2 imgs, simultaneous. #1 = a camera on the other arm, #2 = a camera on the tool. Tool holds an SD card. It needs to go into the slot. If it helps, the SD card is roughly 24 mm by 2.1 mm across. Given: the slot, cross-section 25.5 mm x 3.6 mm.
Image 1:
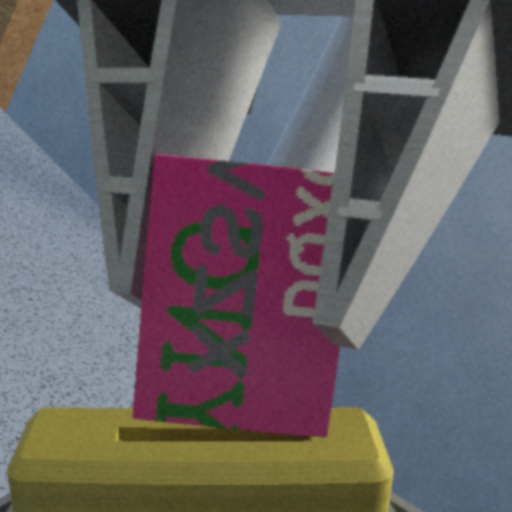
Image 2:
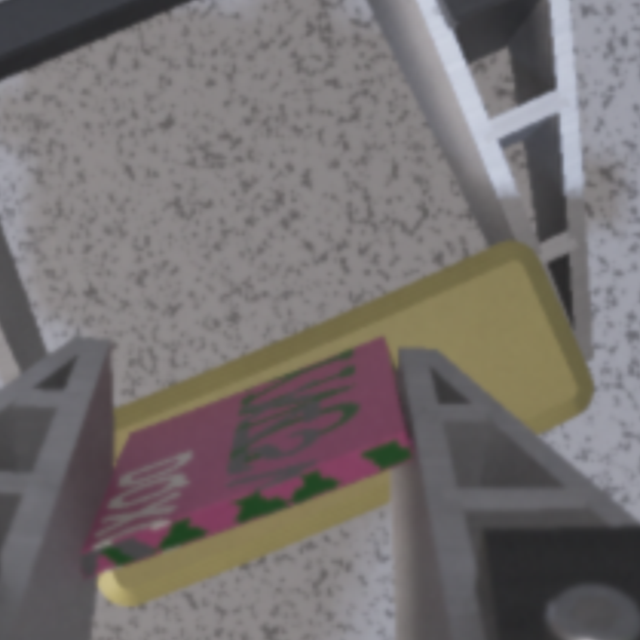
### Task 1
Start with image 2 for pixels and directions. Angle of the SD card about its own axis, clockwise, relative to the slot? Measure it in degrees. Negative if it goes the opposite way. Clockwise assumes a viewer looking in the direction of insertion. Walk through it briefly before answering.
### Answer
Across its leading end, its midline runs from (134, 442) to (388, 345)
Matched to the slot, that would run from (136, 445) to (387, 342)
So it's rolled about 1° clockwise
Final answer: +1
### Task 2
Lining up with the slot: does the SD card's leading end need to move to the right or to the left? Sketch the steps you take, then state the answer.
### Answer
Leading end at (260, 395), slot at (303, 433)
Gap along the axis ≈ 4.0 mm
Pushed straight in, it lands at (261, 394)
Its miss has a component of 41.6 px to the left
Scale that way ≈ 11.13 px/mm
Offset = 41.6 / 11.13 = 3.7 mm
Final answer: right
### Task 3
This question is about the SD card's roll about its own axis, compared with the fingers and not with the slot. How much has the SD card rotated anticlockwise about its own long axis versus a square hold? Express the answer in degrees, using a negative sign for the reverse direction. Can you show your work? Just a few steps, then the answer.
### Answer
Across its leading end, its midline runs from (134, 442) to (388, 345)
Square in the fingers, that would run from (124, 389) to (397, 399)
So it's rolled about 24° anticlockwise
Final answer: +24
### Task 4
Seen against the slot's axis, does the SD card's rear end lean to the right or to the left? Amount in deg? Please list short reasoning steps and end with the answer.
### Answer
Leading end at (260, 395)
30 mm back along its center line: (244, 501)
If it were straight, that would be at (252, 410)
The difference has a component of 9.1 px to the left
At about 14.83 px/mm, that's 9.1 / 14.83 = 0.6 mm
Its rear end leans asin(0.6 / 30) = 1° that way, so its leading end points to the right
Final answer: 1° left
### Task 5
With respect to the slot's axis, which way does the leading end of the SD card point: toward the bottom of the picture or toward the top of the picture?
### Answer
up
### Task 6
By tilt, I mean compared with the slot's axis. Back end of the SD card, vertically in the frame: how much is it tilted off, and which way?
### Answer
12°, down
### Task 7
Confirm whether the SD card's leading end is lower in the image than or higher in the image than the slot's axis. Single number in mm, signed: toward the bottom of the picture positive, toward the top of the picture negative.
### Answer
-3.6
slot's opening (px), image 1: (213, 434)
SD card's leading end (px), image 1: (229, 426)
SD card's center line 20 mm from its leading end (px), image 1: (247, 265)
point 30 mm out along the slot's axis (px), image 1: (213, 209)
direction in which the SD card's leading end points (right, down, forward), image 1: [-0.10, 0.98, 0.18]
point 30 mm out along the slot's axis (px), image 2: (307, 458)
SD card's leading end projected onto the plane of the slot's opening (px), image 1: (229, 454)
